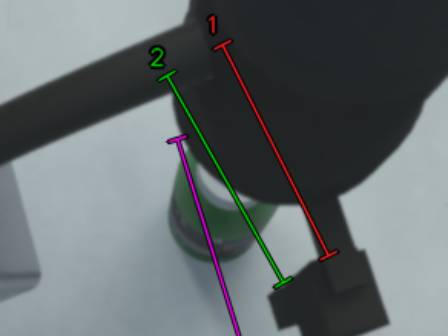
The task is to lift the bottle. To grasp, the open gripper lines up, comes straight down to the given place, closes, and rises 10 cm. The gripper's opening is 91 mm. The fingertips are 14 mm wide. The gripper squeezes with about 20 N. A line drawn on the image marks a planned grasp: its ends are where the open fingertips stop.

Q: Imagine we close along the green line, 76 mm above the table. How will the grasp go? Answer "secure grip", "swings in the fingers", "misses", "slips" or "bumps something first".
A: secure grip
